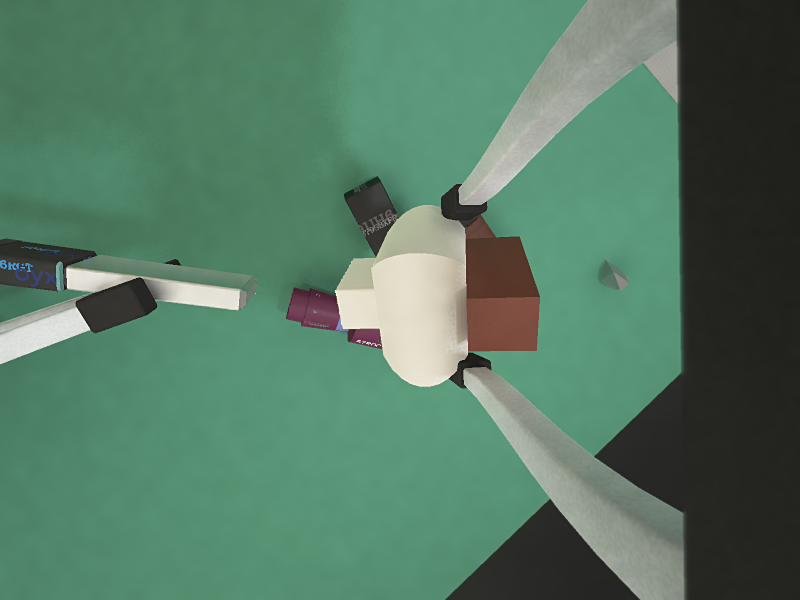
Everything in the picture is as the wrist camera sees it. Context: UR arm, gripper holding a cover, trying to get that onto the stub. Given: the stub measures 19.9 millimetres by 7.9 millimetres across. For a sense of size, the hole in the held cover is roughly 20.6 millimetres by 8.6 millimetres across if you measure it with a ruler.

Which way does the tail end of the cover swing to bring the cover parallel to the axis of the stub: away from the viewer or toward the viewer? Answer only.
away

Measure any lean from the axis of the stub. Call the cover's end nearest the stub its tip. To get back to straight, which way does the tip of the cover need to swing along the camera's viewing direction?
Toward the camera

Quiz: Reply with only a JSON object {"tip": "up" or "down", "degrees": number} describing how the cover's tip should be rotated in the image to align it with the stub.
{"tip": "up", "degrees": 9}

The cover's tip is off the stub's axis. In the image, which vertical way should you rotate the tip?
Up

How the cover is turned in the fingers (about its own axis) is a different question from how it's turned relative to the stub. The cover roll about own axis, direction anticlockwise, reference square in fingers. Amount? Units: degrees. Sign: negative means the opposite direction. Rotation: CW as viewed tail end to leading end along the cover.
+27

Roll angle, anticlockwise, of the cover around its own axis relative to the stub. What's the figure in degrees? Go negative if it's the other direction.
+12

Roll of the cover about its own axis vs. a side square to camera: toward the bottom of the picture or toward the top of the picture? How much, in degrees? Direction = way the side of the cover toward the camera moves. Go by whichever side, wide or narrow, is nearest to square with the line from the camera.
27° down

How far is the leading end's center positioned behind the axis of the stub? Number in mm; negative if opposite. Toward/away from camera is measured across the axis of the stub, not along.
-0.3
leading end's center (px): (348, 292)
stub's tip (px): (251, 293)
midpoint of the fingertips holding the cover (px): (457, 287)
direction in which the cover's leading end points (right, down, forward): [-0.99, 0.03, 0.16]
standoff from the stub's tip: 34.1 mm
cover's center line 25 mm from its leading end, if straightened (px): (414, 301)
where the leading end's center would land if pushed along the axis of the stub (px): (253, 279)
